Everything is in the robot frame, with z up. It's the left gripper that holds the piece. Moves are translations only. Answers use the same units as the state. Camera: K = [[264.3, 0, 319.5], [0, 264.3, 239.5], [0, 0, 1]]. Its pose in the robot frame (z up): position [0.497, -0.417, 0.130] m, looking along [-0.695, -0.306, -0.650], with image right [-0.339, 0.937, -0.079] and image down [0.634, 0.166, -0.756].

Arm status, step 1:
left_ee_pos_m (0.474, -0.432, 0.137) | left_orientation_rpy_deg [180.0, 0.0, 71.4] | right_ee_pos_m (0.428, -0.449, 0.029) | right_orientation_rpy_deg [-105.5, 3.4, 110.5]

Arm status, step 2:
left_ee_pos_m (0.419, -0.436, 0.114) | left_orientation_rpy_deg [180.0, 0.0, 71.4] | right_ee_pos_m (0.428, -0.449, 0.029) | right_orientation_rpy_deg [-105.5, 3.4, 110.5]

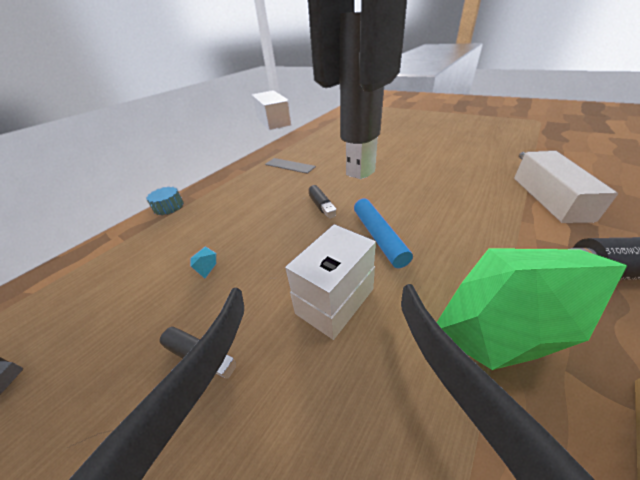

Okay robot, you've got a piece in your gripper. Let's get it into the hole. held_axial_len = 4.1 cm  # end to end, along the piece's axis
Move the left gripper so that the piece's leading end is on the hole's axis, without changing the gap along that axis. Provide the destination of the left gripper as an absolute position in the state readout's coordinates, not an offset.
(0.418, -0.450, 0.114)

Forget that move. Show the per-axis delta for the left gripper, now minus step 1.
(-0.055, -0.004, -0.023)

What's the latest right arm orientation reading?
[-105.5, 3.4, 110.5]
